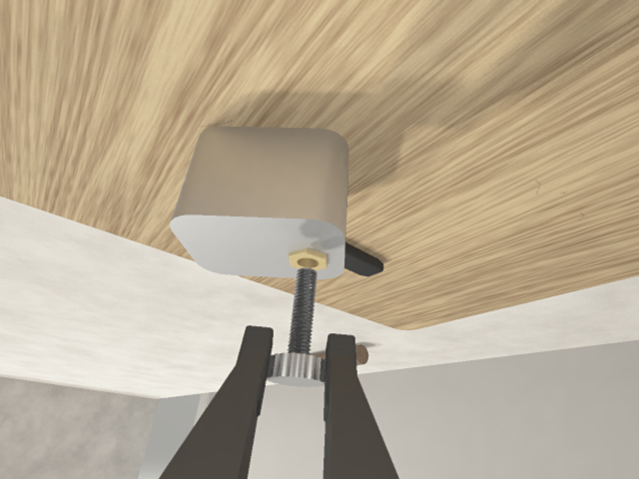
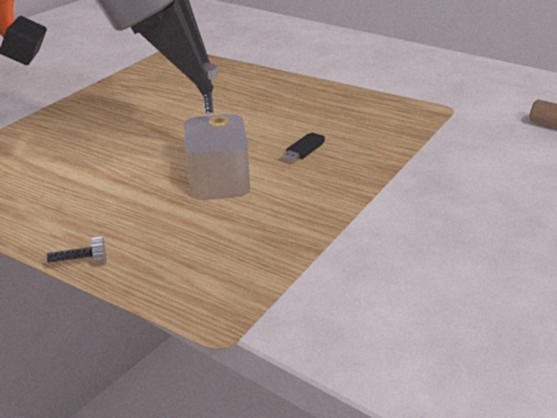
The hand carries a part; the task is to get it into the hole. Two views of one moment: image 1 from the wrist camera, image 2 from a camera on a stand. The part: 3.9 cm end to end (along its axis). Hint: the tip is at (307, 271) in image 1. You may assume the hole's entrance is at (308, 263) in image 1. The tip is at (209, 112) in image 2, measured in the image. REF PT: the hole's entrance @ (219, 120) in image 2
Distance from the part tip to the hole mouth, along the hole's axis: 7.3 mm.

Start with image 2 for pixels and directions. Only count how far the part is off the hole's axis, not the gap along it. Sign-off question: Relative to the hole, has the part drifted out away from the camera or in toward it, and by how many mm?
Out away from the camera, 1 mm

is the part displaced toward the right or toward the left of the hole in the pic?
toward the left

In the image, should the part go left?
No

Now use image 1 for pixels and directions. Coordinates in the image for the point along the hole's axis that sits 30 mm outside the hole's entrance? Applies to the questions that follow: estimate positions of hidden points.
(300, 337)

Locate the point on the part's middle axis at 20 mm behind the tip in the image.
(301, 324)

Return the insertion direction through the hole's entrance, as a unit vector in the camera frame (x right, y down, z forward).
[0.07, -0.86, 0.50]

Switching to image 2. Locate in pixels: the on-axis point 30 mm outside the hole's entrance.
(216, 86)

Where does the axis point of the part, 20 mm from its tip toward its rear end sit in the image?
(207, 89)

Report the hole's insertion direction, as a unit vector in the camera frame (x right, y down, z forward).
[0.03, 0.84, 0.55]

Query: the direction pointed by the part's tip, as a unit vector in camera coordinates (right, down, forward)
[0.03, 0.84, 0.55]

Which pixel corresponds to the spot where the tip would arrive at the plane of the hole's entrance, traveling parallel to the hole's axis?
(210, 120)

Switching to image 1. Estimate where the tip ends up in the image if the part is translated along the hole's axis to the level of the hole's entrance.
(309, 254)
